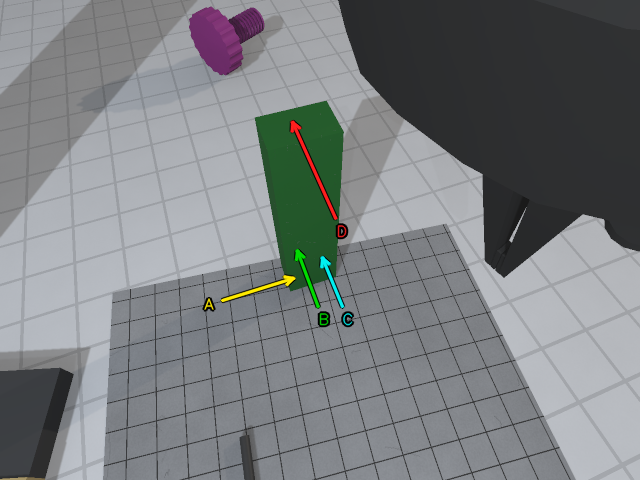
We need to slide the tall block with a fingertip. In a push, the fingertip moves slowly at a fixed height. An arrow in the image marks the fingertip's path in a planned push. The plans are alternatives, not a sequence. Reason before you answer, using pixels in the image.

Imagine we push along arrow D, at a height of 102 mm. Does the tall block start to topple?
Center of mass: (304, 215)
Path: (335, 218) to (292, 122)
The push is 102 mm up, and the edge of the base is 9 mm past the center of mass.
Tipping takes table friction over about 0.1, and most tables have more.
Answer: Yes.

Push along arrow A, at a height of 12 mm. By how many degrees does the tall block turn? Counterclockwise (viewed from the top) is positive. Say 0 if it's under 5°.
Center of mass: (304, 215)
Path: (222, 300) to (293, 278)
Looking along the push, its line passes 8 mm right of the center of mass.
Pushing on the right turns it counterclockwise.
Answer: 10
